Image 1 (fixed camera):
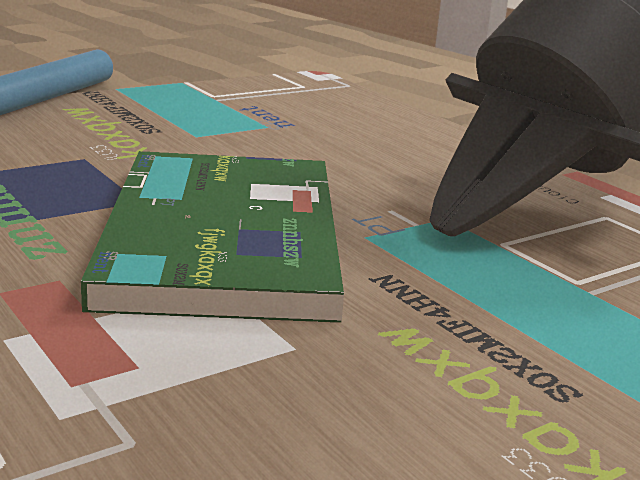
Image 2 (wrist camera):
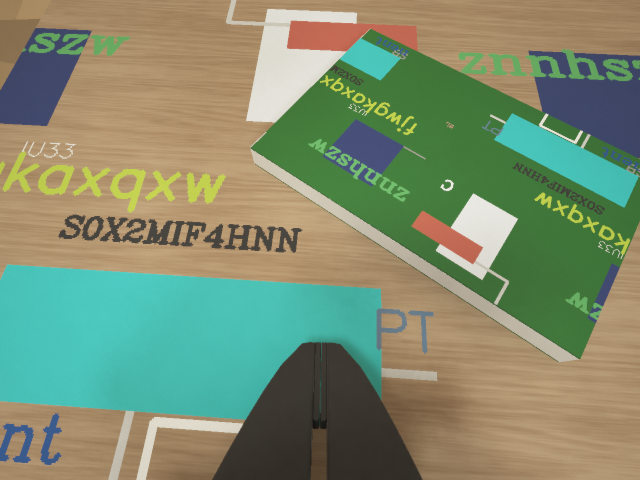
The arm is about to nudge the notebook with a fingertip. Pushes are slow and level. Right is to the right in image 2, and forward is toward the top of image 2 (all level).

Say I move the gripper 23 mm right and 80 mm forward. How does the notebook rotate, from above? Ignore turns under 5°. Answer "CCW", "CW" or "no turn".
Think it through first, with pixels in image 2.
The push goes from (321, 346) to (372, 155).
In image 2, it goes mostly up.
The center of mass is at (448, 166).
The push's line passes left of the center of mass.
Pushing up, left of the center of mass, turns it clockwise.
Answer: CW

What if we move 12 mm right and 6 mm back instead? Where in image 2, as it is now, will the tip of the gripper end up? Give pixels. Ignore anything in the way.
(356, 365)

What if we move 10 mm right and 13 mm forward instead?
(348, 309)
